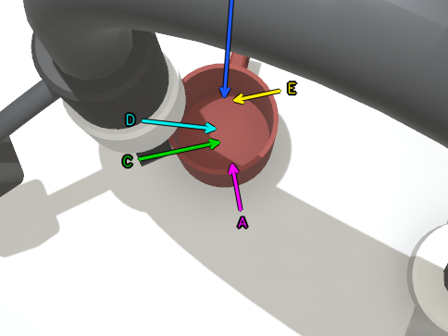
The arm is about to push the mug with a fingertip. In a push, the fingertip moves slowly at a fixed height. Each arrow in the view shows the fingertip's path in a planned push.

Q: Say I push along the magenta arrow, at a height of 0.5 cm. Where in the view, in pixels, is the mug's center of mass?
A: (225, 123)

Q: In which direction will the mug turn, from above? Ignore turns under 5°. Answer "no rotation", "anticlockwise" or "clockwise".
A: no rotation
